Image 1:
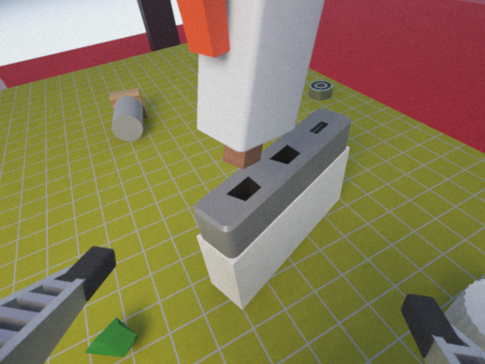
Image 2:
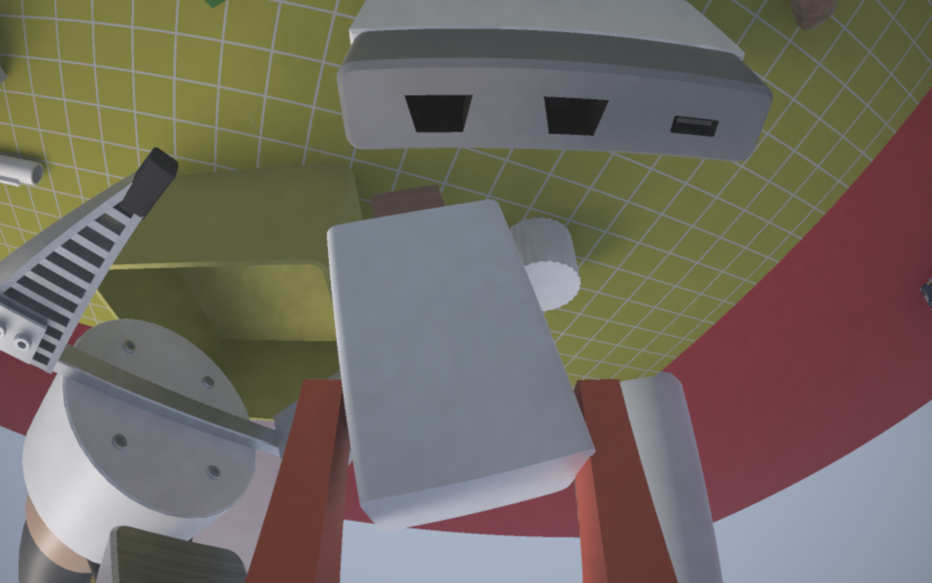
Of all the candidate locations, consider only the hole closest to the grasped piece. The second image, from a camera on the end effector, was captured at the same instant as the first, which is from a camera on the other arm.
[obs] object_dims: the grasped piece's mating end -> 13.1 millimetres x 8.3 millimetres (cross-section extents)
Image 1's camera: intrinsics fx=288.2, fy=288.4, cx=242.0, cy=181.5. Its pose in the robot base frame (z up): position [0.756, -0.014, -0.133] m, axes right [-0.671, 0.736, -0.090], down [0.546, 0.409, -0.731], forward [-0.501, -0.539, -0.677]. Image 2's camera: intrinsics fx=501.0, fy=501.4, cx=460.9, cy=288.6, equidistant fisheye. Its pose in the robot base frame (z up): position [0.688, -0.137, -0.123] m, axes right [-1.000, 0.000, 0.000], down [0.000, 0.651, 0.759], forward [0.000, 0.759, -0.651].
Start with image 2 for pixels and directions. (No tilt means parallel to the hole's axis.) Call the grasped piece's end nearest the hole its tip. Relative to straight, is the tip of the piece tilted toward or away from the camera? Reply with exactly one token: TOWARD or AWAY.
TOWARD
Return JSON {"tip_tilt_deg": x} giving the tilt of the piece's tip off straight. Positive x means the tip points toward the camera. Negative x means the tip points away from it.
{"tip_tilt_deg": 2}
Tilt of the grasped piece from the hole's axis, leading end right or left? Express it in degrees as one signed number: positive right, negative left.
-14
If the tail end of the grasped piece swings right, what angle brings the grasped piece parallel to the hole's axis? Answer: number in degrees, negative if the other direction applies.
-14
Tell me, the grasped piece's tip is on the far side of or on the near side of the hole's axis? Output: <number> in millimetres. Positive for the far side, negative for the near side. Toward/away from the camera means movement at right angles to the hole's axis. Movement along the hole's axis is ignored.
7.7
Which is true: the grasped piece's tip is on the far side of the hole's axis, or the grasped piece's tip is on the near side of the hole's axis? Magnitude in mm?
far side, 7.7 mm
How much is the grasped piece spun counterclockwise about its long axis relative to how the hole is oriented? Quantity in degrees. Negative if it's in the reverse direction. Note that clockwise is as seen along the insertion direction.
0
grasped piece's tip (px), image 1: (243, 160)
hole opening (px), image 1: (245, 189)
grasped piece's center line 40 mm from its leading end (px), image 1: (259, 41)
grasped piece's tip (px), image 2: (405, 204)
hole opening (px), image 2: (439, 114)
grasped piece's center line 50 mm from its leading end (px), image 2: (465, 447)
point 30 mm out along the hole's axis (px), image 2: (433, 197)
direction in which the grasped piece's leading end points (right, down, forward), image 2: [-0.23, -0.78, 0.59]
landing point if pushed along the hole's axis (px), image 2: (414, 140)
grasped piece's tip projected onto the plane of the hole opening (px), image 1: (248, 204)
